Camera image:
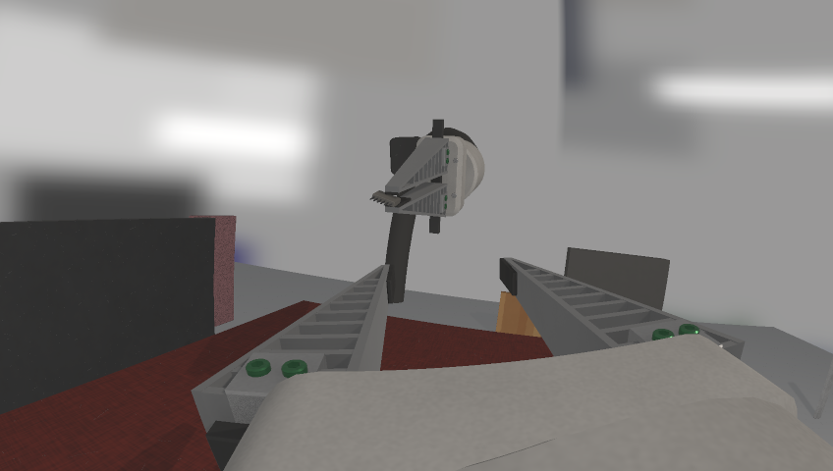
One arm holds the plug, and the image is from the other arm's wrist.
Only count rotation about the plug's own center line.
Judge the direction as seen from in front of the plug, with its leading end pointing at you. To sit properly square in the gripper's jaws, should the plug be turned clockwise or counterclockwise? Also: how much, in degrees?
16.7 deg counterclockwise

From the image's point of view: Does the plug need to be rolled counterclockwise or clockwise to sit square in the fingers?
Counterclockwise
